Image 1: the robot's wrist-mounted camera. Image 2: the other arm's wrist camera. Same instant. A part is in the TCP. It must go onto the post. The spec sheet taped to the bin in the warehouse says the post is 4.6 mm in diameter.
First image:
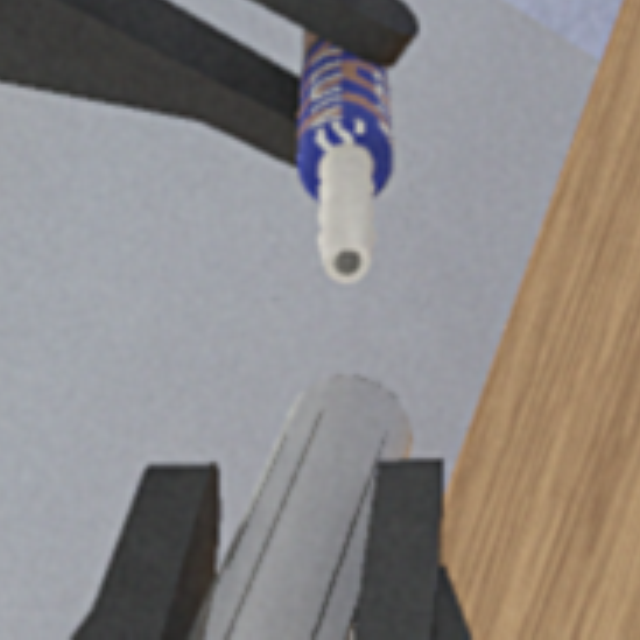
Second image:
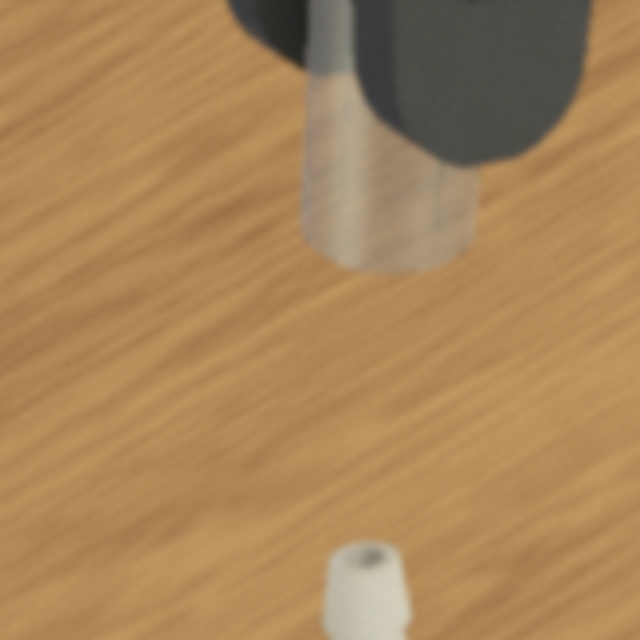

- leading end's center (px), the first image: (350, 430)
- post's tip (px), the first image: (347, 262)
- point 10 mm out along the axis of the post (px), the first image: (348, 338)
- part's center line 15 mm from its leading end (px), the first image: (290, 586)
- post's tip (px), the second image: (364, 557)
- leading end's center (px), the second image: (388, 231)
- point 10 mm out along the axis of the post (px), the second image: (358, 380)
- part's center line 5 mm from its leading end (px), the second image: (393, 146)
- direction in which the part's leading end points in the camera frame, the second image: [-0.14, 0.90, 0.42]
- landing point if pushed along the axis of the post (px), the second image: (397, 546)
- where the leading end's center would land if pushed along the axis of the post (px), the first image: (348, 285)

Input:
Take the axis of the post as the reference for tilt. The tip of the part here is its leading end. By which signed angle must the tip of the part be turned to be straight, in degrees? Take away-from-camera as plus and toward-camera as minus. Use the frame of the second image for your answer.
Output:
-14°

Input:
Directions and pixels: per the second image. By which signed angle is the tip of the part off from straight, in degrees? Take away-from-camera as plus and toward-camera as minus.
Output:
+14°

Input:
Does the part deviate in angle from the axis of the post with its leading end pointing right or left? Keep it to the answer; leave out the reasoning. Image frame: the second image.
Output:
left

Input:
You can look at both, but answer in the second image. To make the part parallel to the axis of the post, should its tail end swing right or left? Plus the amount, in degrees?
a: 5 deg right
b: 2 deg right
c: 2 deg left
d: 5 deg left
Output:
d

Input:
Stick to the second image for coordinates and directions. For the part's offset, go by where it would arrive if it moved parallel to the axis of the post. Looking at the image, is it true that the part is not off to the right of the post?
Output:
No

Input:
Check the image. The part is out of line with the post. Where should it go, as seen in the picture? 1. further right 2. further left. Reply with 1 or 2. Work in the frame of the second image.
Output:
2

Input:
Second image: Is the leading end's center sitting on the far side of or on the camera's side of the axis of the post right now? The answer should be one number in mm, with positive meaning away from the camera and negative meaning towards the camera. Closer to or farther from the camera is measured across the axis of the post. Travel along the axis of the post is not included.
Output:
1.0

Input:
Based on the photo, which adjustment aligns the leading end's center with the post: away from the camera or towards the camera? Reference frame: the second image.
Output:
towards

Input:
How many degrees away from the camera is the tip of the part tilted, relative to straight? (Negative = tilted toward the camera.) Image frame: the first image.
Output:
2°

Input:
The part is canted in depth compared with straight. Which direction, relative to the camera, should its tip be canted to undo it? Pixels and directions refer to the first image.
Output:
Toward the camera

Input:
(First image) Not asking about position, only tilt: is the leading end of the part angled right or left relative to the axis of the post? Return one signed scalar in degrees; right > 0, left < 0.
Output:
14
